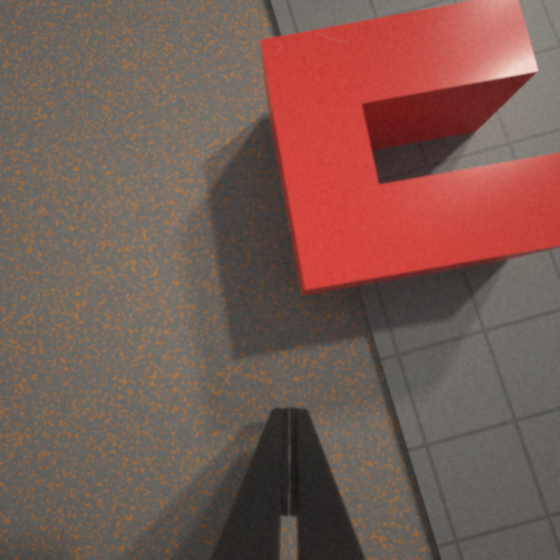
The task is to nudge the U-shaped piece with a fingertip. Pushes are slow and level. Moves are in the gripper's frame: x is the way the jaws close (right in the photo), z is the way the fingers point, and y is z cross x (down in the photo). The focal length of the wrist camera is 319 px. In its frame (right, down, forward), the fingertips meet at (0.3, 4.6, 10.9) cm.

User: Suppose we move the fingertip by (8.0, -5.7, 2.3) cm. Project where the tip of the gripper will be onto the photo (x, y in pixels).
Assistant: (518, 239)

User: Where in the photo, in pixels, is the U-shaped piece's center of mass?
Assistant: (386, 162)

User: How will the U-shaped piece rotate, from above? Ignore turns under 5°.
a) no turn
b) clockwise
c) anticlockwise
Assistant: c
